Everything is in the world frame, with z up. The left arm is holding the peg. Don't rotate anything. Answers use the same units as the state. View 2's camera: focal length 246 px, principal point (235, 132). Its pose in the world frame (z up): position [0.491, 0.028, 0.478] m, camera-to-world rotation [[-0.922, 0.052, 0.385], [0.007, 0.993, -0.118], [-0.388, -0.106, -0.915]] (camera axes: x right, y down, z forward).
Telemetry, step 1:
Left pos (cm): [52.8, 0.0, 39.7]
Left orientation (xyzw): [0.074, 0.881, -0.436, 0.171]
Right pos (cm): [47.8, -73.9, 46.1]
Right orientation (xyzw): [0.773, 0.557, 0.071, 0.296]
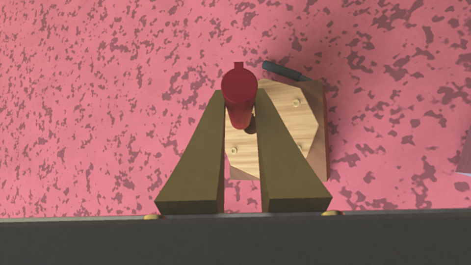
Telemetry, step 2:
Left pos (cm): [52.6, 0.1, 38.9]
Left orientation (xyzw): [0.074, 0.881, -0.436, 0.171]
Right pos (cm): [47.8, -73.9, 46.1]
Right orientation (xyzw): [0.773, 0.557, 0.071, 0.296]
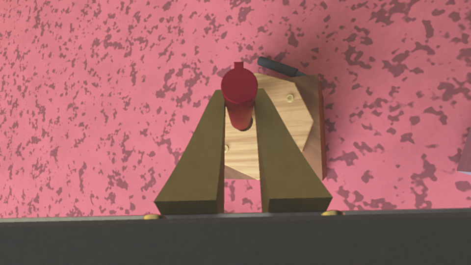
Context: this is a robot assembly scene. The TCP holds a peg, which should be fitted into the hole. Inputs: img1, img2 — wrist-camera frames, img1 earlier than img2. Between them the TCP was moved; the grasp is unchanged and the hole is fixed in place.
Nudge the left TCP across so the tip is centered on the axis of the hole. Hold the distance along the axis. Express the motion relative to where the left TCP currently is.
[0.0, 0.0, 0.0]
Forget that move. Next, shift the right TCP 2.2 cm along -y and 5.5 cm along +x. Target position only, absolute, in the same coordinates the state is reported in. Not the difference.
[53.3, -76.1, 46.1]
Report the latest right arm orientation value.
[0.773, 0.557, 0.071, 0.296]
